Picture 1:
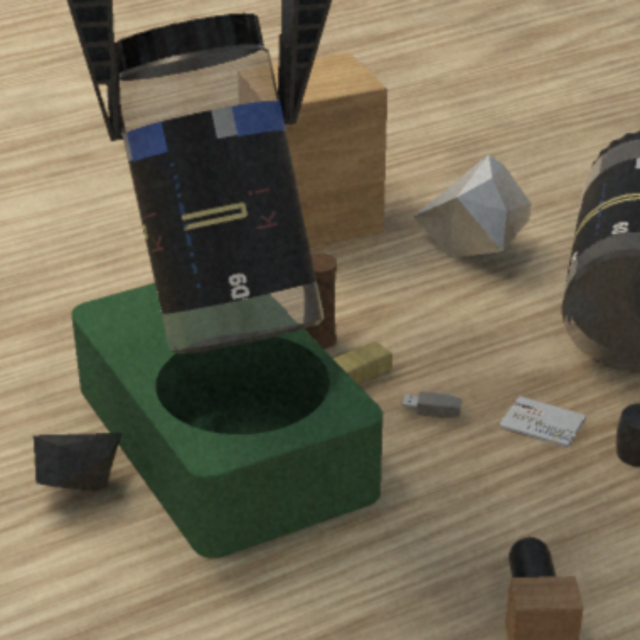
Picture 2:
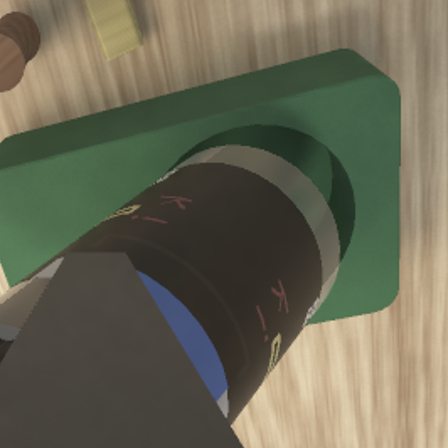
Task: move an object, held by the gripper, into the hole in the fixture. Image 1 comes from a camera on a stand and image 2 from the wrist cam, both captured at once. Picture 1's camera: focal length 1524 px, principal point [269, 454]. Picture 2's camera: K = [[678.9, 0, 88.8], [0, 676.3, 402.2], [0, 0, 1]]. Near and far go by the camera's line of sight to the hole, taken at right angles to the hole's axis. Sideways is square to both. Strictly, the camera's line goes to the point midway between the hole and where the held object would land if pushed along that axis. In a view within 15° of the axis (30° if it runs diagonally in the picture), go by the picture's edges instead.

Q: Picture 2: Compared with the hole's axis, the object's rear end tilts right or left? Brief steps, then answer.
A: Leading end at [242, 242]
30 mm back along its center line: [200, 284]
If it were straight, that would be at [255, 285]
The difference has a component of 52.2 px left
At about 3.44 px/mm, that's 52.2 / 3.44 = 15.2 mm
Its rear end leans asin(15.2 / 30) = 30° that way, so its leading end points right
Final answer: left
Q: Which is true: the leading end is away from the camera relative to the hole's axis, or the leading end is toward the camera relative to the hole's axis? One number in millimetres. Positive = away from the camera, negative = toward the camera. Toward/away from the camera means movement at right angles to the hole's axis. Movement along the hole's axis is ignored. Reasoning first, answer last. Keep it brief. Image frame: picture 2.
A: Picture 2: leading end at [242, 242], hole at [248, 231]
Picture 1: leading end at [247, 337], hole at [242, 381]
Let g be the gap along the axis, d the offset away from picture 2's camera, and s the offset to the right in picture 2
s ≈ -3.0 mm
In picture 2 it looks 2.9 mm out along the axis: 0.42 g + 0.91 d + 0.01 s = 2.9
In picture 1 it looks 18.0 mm out along the axis: 0.82 g - 0.32 d - 0.48 s = 18.0
Solving: g = 18.2 mm, d = -5.2 mm
Final answer: -5.2
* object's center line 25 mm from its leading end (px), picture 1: [235, 277]
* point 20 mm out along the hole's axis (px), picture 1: [241, 341]
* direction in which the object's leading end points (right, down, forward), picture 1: [0.21, 0.97, 0.14]
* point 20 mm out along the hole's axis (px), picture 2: [256, 255]
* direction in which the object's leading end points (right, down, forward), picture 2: [0.56, -0.57, 0.60]
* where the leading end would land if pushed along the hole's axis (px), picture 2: [236, 220]
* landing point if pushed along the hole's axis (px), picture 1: [249, 374]
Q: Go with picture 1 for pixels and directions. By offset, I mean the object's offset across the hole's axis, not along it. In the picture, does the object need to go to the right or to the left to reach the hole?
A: It needs to go to the left.
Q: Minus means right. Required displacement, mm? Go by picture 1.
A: 2.8 mm
